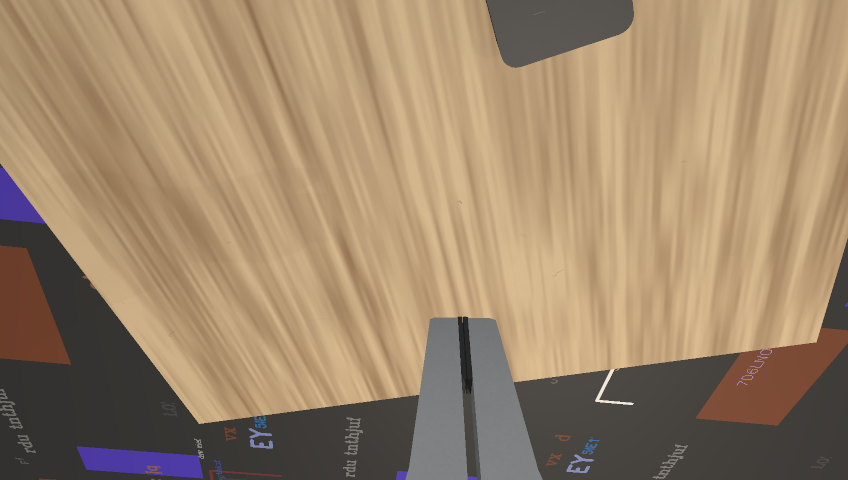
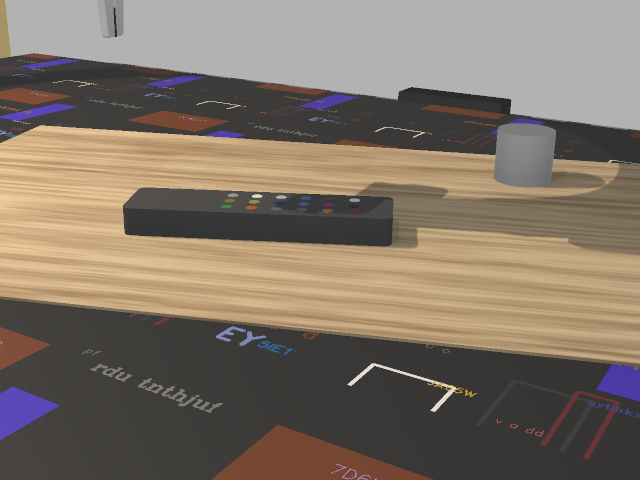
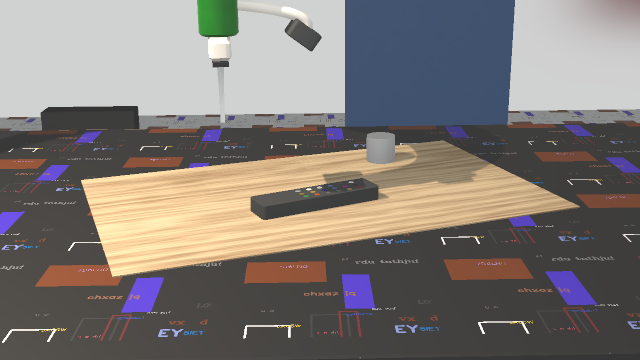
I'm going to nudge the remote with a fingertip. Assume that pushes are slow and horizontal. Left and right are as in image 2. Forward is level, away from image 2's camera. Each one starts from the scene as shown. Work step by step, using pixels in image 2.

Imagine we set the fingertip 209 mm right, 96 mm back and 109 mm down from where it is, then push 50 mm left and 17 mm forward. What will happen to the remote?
Center of mass: (260, 215)
Path: (433, 245) to (350, 234)
Looking along the push, its line passes 1 mm left of the center of mass.
That leaves almost no lever to turn it.
Answer: It slides along with almost no turn.

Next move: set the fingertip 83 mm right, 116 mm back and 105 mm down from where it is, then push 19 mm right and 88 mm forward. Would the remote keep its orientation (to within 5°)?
Center of mass: (260, 215)
Path: (222, 247) to (263, 201)
Looking along the push, its line passes 6 mm left of the center of mass.
Pushing on the left turns it clockwise.
Answer: No.

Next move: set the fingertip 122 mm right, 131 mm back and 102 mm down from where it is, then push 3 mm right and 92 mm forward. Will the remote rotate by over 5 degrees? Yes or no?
Center of mass: (260, 215)
Path: (289, 253) to (298, 203)
Looking along the push, its line passes 23 mm right of the center of mass.
Pushing on the right turns it counterclockwise.
Answer: Yes

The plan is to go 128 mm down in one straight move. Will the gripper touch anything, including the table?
Path of the gripper's tip: (112, 36) to (124, 218)
Height above the table: 114 mm to -14 mm
After 115 mm, a finger hits the table at (125, 200).
Answer: Yes

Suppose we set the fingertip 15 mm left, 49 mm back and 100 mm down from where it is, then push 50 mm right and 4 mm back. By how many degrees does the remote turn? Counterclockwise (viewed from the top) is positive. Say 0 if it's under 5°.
Center of mass: (260, 215)
Path: (83, 202) to (158, 205)
The line of the push goes through the center of mass.
That leaves almost no lever to turn it.
Answer: 0

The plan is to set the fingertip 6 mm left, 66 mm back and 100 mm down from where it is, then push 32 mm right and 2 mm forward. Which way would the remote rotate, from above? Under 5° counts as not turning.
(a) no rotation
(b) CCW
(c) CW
Center of mass: (260, 215)
Path: (91, 210) to (142, 209)
The line of the push goes through the center of mass.
That leaves almost no lever to turn it.
Answer: a
